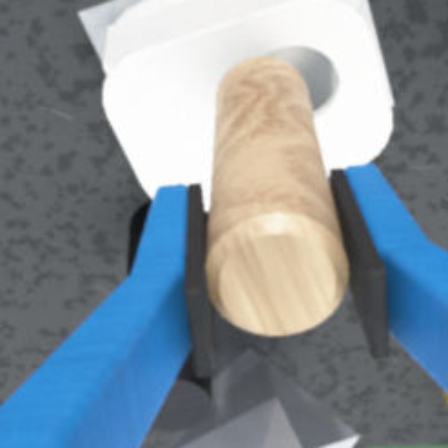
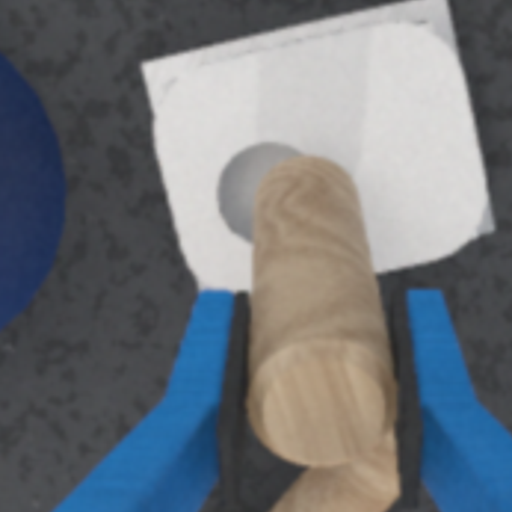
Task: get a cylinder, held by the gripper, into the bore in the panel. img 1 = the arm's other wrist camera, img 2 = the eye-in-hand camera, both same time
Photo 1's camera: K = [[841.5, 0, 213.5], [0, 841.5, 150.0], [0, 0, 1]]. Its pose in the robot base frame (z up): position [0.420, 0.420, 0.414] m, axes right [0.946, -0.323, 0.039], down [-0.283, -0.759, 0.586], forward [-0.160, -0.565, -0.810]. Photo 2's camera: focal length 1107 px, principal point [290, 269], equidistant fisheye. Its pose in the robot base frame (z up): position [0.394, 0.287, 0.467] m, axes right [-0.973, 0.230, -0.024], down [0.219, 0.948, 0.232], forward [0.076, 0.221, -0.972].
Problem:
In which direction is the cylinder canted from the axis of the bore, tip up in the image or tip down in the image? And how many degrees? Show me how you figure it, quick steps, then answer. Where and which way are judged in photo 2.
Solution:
Tip at [306, 201]
50 mm back along its center line: [317, 327]
If it were straight, that would be at [303, 260]
The difference has a component of 69.0 px down in the image
At about 6.6 px/mm, that's 69.0 / 6.6 = 10.5 mm
Its back end leans asin(10.5 / 50) = 12° that way, so its tip points up in the image
Final answer: up, 12°
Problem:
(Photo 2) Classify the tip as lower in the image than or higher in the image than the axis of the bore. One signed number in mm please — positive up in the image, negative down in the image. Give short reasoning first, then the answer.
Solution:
Tip at [306, 201], bore at [269, 195]
Gap along the axis ≈ 3.9 mm
Pushed straight in, it lands at [307, 198]
Its miss has a component of 2.6 px down in the image
Scale that way ≈ 5.12 px/mm
Offset = 2.6 / 5.12 = 0.5 mm
Final answer: -0.5
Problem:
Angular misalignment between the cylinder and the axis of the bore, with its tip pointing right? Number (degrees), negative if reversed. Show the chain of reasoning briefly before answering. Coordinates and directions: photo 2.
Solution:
Tip at [306, 201]
50 mm back along its center line: [317, 327]
If it were straight, that would be at [303, 260]
The difference has a component of 13.6 px right
At about 6.82 px/mm, that's 13.6 / 6.82 = 2.0 mm
Its back end leans asin(2.0 / 50) = 2° that way, so its tip points left
Final answer: -2
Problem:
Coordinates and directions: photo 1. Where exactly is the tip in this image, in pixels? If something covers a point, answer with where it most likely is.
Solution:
[261, 97]
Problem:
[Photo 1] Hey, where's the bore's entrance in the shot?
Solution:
[292, 86]
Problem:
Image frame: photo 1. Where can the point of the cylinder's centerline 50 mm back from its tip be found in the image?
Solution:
[270, 205]
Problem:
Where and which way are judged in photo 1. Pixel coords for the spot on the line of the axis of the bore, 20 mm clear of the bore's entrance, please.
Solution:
[304, 138]
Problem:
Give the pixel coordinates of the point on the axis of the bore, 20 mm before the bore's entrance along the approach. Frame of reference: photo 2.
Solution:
[265, 214]
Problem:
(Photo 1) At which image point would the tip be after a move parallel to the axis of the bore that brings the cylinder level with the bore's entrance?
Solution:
[260, 88]
